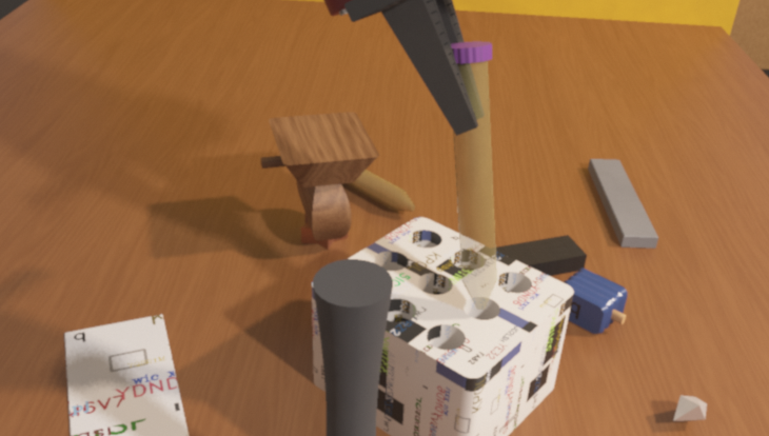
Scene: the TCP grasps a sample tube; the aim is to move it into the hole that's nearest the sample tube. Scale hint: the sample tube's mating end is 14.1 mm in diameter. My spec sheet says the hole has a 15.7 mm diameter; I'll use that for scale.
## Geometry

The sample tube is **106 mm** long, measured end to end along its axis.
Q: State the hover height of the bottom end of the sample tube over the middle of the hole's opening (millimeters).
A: 5 mm
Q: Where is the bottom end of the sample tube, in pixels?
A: (480, 307)
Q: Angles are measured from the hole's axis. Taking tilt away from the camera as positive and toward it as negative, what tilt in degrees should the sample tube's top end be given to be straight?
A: -12.1°
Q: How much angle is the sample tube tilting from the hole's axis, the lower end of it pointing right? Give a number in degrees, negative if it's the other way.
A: 9.3
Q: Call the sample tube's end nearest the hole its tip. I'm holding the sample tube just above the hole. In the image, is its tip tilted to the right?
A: Yes
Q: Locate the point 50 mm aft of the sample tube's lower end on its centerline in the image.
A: (474, 191)
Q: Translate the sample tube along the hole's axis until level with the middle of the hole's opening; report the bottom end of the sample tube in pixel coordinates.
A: (479, 316)
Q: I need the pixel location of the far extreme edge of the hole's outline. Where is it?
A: (483, 297)
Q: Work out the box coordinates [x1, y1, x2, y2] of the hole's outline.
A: [463, 296, 500, 320]
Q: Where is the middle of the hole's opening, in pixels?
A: (481, 308)
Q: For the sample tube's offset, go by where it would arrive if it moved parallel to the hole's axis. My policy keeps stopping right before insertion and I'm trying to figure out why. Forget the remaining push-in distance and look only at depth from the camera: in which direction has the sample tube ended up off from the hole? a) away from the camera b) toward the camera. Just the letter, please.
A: b
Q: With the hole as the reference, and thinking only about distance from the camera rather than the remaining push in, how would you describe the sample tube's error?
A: Closer to the camera than the target
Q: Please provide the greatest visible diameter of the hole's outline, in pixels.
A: 37 px
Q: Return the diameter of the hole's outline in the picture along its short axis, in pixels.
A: 23 px
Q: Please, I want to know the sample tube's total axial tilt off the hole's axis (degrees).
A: 15.2°
